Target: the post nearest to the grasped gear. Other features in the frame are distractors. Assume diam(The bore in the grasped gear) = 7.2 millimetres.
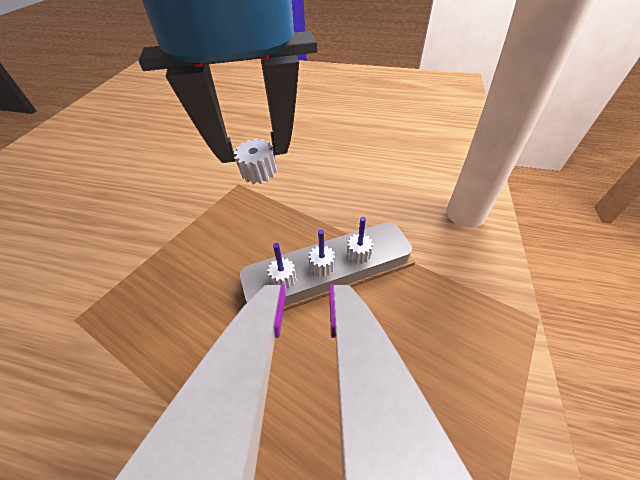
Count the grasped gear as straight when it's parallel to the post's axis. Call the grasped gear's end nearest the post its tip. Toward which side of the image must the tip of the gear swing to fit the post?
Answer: Left
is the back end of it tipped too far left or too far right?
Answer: left
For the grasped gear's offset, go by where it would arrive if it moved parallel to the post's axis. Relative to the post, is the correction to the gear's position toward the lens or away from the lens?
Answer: Toward the lens
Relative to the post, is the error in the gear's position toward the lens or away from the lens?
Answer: Away from the lens
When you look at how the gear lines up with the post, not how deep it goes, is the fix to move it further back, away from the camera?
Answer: No
